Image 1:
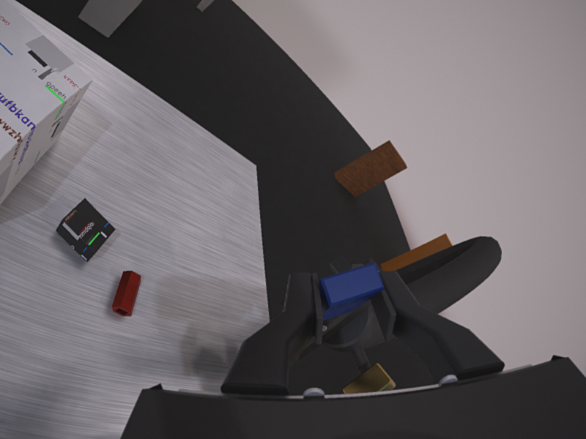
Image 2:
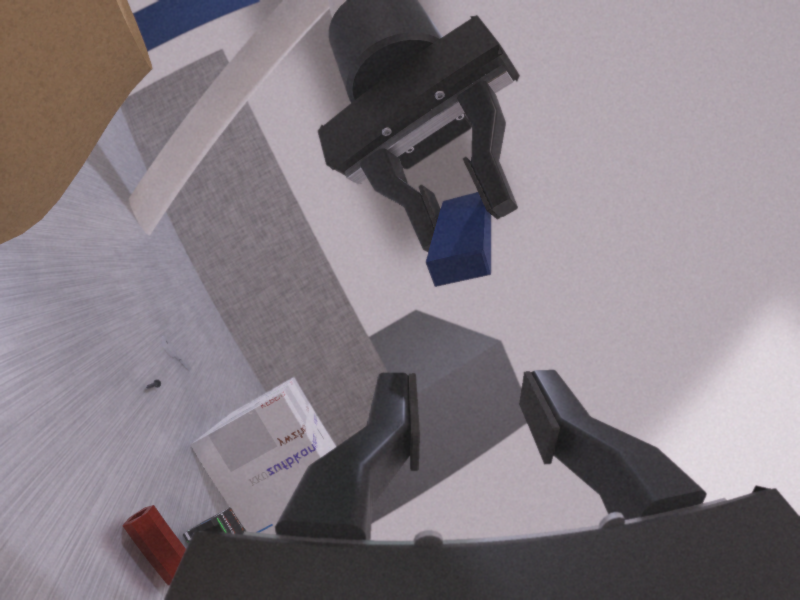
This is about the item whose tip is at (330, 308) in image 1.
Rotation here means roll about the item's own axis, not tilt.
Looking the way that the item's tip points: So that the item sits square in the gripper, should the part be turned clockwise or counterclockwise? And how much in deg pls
clockwise, 16°
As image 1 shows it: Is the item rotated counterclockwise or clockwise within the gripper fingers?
counterclockwise
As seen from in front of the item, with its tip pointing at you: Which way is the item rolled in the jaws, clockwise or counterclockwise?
clockwise
